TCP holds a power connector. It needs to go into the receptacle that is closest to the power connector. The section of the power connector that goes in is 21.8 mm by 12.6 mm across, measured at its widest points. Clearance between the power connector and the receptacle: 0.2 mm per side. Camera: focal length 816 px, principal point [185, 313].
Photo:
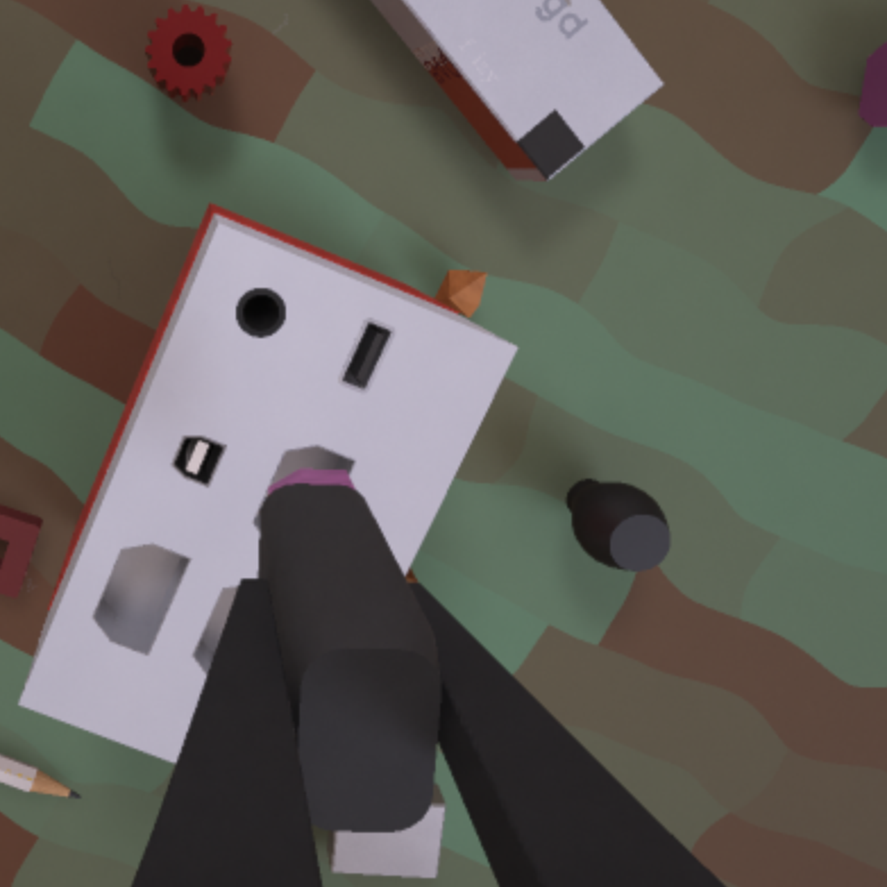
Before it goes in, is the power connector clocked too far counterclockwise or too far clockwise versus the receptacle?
counterclockwise
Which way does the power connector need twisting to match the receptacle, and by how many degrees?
Clockwise, 21°
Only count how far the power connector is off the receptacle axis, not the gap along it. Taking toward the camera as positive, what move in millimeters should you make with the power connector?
-4.5 mm
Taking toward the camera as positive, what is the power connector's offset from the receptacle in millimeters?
4.5 mm
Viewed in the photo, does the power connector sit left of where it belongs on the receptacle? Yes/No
Yes
